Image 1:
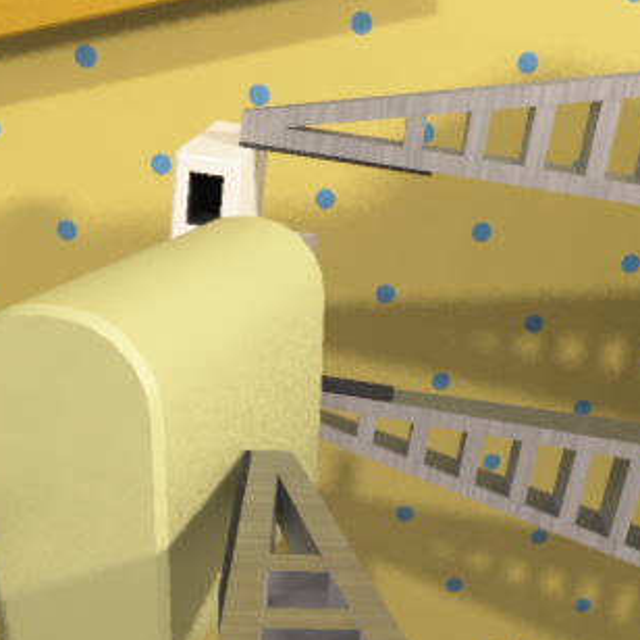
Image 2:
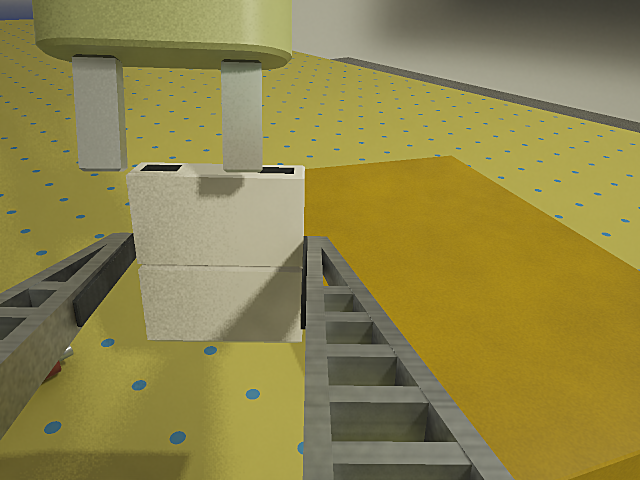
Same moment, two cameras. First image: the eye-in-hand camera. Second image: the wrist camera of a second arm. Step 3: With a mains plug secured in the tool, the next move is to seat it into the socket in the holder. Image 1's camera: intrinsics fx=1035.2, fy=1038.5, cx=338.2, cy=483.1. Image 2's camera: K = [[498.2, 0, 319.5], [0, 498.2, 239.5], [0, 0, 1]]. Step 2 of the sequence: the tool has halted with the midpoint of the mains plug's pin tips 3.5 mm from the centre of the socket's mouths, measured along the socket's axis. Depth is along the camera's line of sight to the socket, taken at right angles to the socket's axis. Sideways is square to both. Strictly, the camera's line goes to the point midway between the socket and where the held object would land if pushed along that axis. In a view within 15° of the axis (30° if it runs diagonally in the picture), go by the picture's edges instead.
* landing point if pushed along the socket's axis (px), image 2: (176, 192)
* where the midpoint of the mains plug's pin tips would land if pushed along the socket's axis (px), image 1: (301, 330)

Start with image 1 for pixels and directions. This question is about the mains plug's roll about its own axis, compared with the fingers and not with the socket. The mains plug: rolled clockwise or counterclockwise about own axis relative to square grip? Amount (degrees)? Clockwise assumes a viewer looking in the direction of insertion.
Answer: 0 deg
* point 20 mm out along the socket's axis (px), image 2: (212, 58)
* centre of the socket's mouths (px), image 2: (219, 169)

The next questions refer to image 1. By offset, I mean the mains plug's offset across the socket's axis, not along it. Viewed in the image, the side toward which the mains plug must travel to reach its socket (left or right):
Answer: Left

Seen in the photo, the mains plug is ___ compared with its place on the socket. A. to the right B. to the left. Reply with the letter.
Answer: A
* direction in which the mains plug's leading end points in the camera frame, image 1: [0.29, -0.39, 0.88]

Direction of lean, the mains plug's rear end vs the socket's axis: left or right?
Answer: left

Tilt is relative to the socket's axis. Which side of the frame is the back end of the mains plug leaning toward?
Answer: Left
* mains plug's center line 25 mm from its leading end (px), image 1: (228, 396)
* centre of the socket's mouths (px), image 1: (197, 282)
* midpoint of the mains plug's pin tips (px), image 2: (174, 171)

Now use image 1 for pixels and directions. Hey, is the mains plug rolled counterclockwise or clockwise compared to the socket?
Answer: counterclockwise
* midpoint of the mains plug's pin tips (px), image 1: (299, 337)
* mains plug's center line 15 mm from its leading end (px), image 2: (171, 75)

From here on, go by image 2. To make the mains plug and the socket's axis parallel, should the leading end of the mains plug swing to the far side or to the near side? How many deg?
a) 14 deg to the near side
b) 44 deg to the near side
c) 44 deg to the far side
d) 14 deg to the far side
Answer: d

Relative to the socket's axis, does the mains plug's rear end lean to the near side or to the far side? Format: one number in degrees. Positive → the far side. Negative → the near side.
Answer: +14
